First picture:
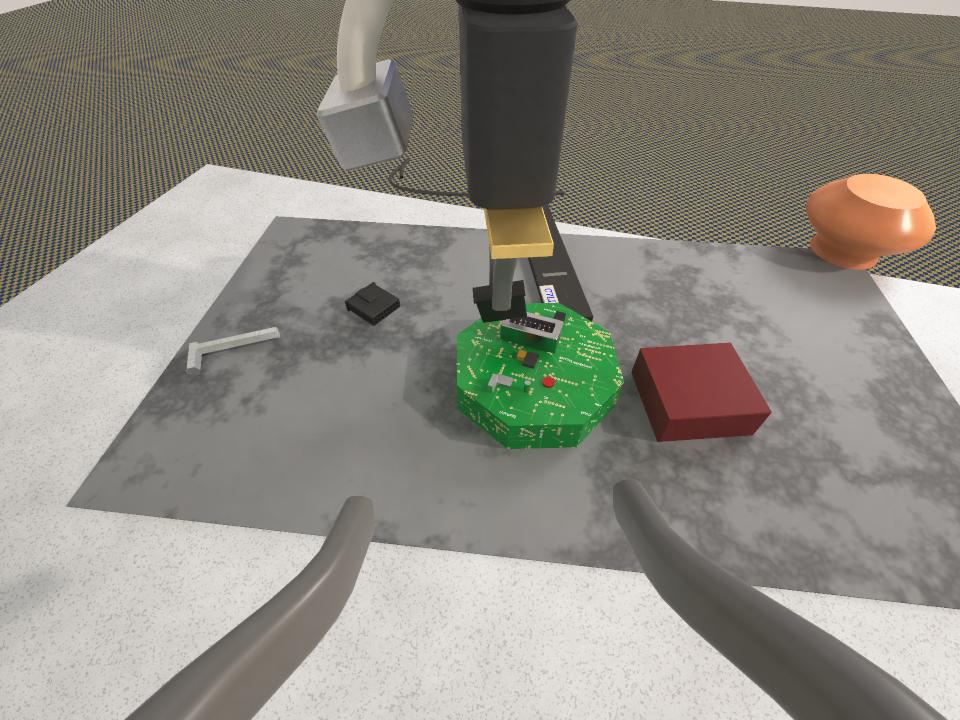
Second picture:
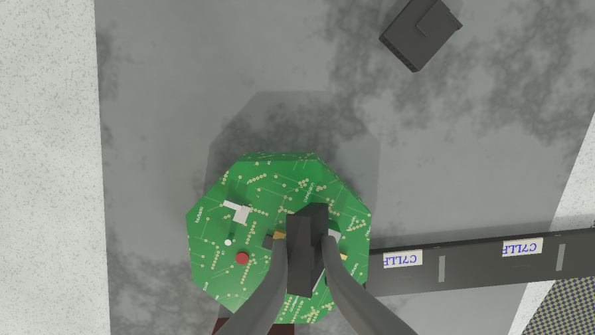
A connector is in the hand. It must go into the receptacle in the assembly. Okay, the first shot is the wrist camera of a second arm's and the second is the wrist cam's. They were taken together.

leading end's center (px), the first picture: (504, 313)
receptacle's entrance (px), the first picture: (532, 322)
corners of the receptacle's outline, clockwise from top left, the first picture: (513, 312), (556, 323), (552, 333), (508, 322)
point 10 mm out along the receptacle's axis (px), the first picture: (533, 310)
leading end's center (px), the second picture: (319, 231)
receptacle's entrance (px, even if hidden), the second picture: (312, 258)
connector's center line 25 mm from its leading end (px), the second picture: (301, 252)
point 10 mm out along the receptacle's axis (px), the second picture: (313, 271)
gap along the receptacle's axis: 5 mm
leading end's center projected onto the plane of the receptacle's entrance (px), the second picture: (318, 226)
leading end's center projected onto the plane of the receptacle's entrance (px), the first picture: (503, 320)
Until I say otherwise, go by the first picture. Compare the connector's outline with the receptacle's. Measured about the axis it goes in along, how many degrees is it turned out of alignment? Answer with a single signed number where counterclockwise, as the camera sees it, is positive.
+24 degrees
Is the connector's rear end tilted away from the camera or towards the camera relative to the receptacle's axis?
towards
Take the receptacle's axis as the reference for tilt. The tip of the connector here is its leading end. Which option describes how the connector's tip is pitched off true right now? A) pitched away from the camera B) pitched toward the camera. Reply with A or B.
A
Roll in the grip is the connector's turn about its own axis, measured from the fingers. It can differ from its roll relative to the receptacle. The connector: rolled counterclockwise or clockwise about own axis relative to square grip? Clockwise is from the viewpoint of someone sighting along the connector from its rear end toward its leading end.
clockwise
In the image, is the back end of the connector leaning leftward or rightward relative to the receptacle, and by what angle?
Leftward, 7°
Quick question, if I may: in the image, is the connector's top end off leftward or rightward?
It is off 7° leftward.
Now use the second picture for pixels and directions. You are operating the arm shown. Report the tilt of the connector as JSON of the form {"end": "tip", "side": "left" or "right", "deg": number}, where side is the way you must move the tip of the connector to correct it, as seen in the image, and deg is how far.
{"end": "tip", "side": "left", "deg": 18}
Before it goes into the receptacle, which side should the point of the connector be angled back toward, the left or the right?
It should be angled back toward the left.
